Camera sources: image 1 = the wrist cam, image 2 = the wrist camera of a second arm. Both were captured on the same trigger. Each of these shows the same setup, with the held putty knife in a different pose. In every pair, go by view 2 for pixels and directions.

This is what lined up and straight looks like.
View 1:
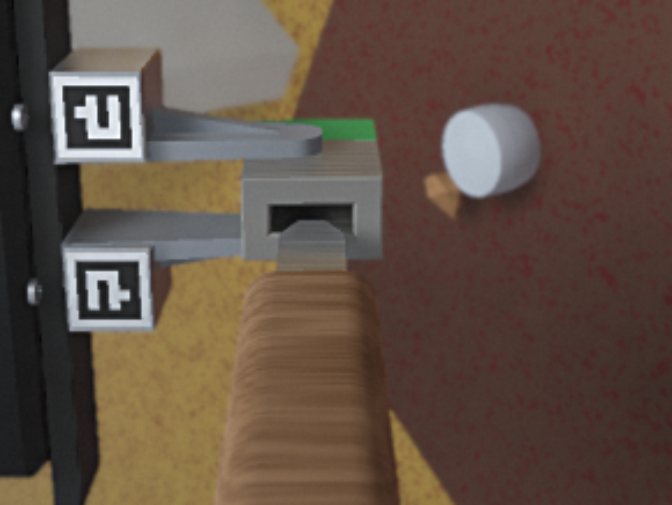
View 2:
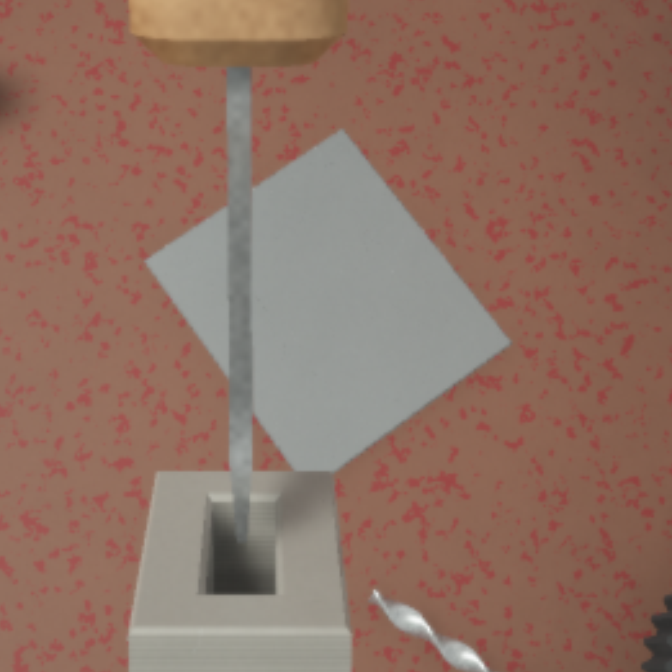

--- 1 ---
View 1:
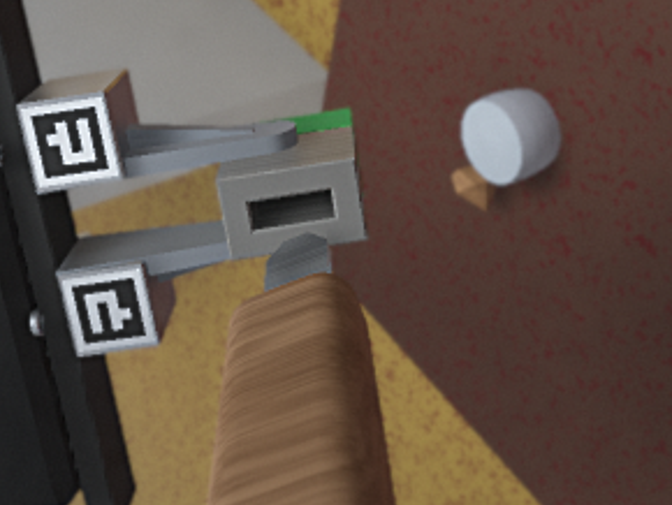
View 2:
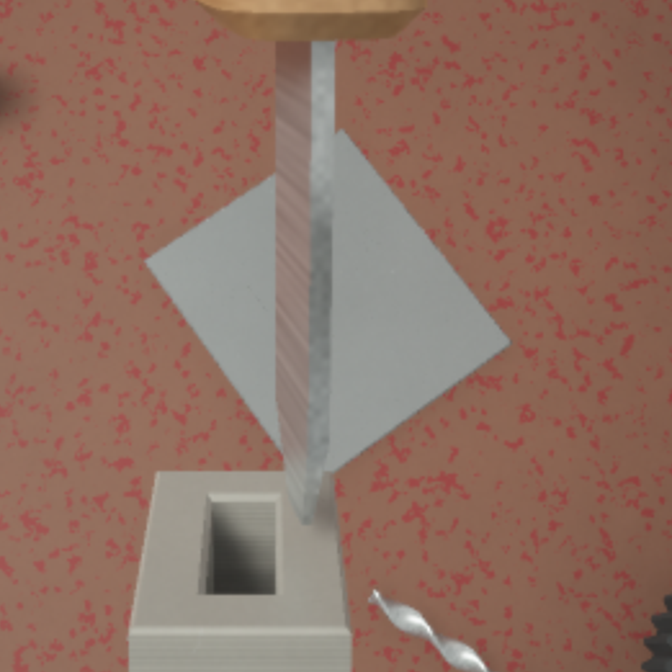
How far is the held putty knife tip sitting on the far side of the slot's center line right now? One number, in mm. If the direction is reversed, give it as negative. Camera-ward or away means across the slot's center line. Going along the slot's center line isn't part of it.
0
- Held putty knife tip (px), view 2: [299, 511]
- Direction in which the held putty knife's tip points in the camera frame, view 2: [0.00, 0.97, 0.25]

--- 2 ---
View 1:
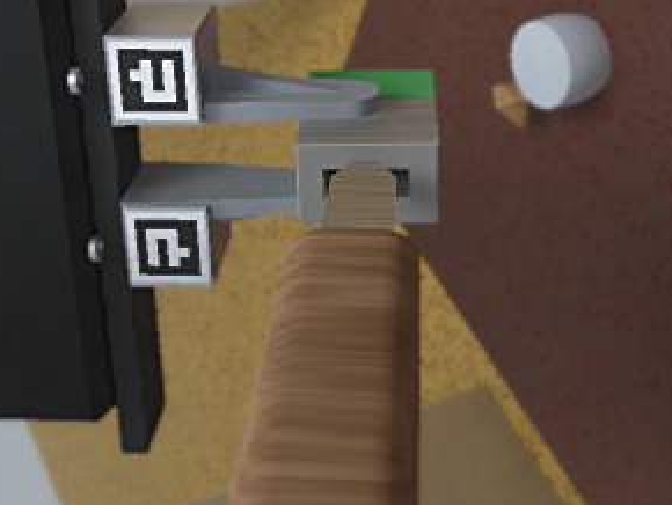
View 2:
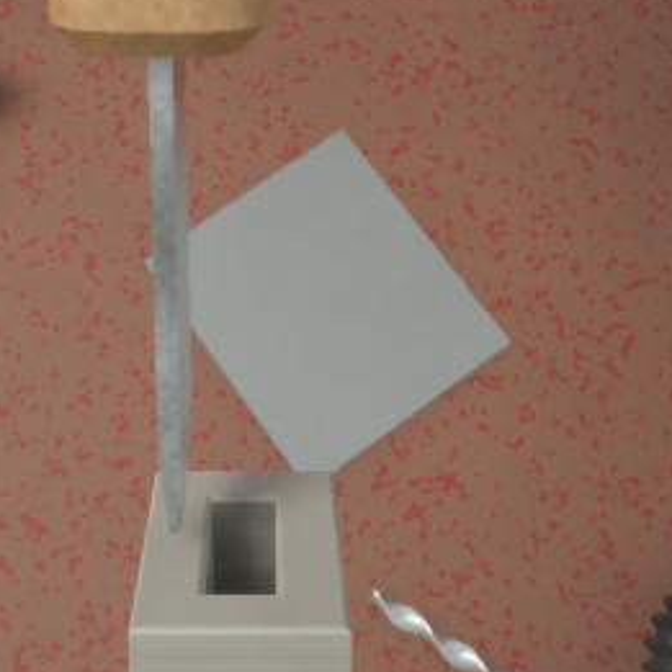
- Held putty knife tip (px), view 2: [177, 518]
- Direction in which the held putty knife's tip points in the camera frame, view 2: [0.00, 0.95, 0.30]

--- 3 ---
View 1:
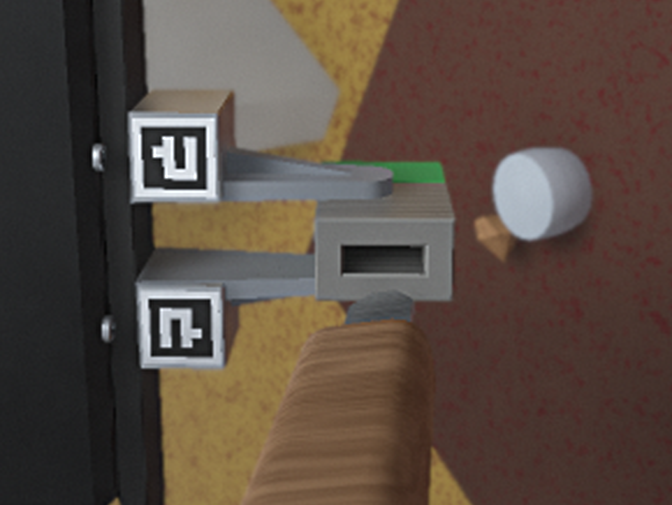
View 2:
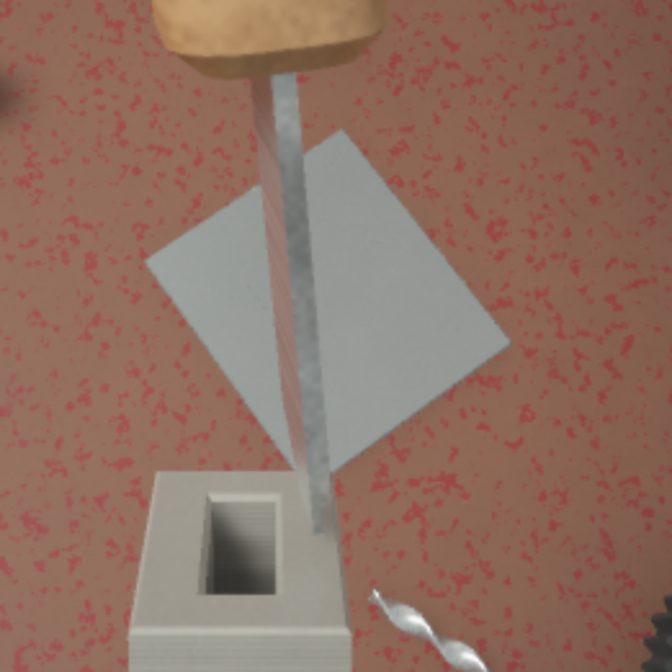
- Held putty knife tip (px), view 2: [312, 517]
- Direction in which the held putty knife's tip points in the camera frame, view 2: [0.09, 0.93, 0.36]

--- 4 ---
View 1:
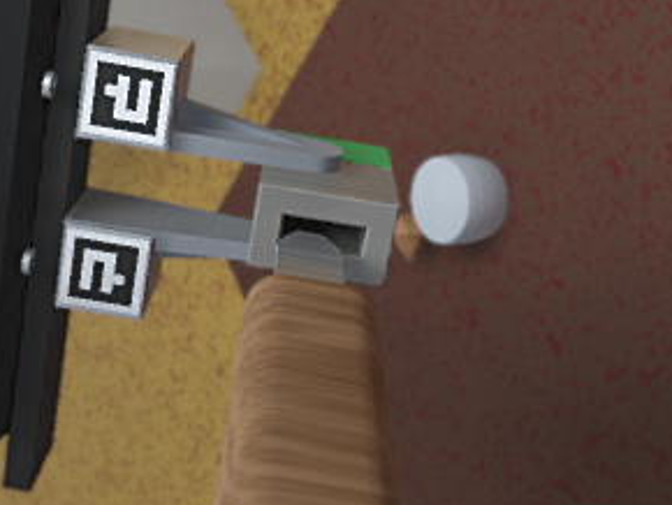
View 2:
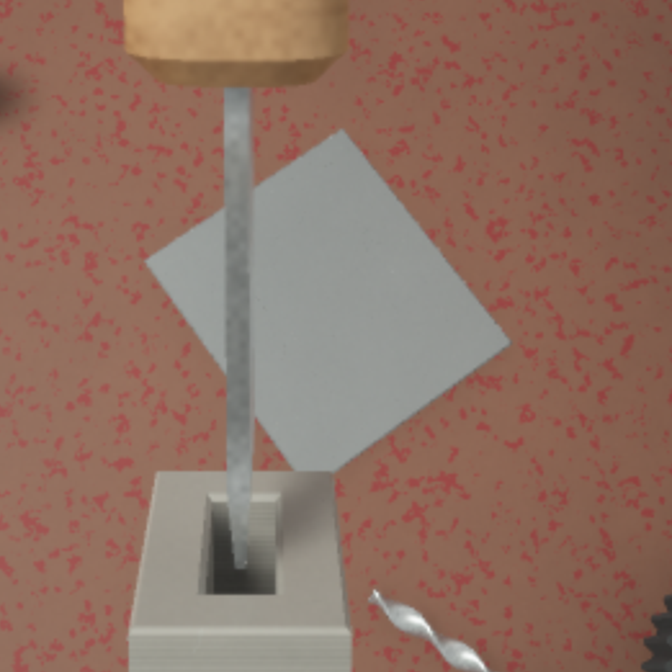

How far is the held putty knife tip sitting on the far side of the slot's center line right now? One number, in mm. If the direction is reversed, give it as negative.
-2
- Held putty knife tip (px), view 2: [241, 553]
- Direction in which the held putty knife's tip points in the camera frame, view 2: [0.00, 0.96, 0.28]

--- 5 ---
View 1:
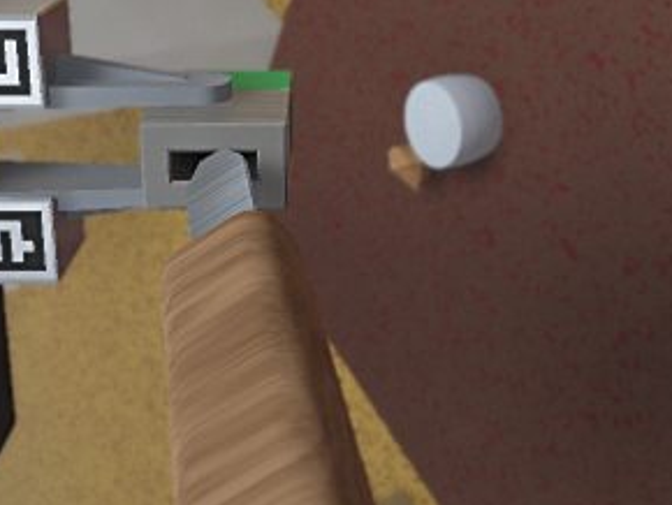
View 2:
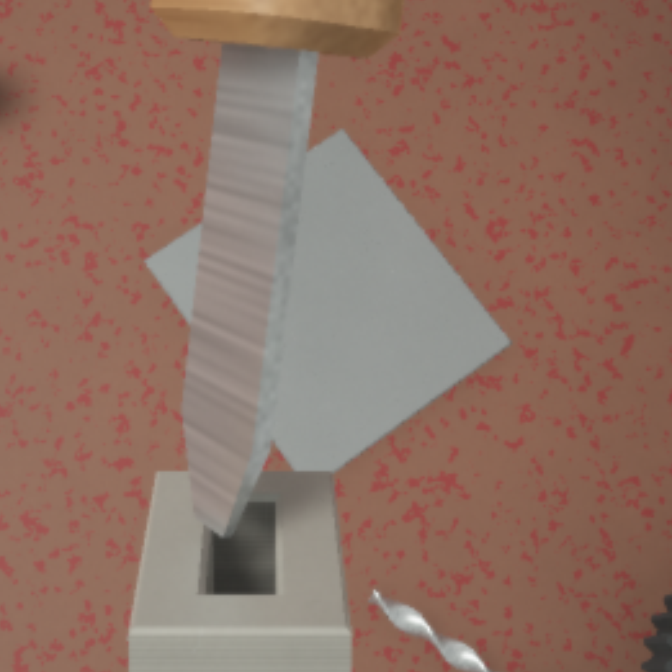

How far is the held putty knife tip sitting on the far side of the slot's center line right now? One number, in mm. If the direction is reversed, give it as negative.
0
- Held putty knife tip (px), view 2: [212, 526]
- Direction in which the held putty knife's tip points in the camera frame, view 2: [-0.12, 0.99, 0.13]
